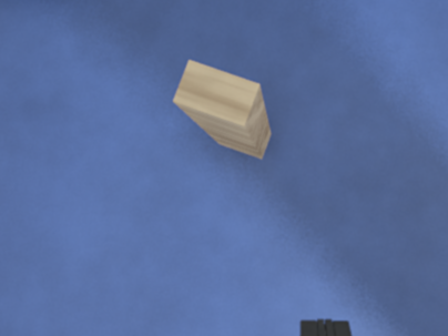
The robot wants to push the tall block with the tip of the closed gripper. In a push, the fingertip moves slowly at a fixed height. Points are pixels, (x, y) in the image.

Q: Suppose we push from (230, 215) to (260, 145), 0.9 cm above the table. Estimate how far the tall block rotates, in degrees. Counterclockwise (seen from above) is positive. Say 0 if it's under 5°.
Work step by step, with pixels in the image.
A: In the image, it goes mostly up.
The center of mass is at (234, 121). Projected to the push's height, it's at (244, 136).
The push's line passes right of the center of mass.
Pushing up, right of the center of mass, turns it counterclockwise.
Answer: 44
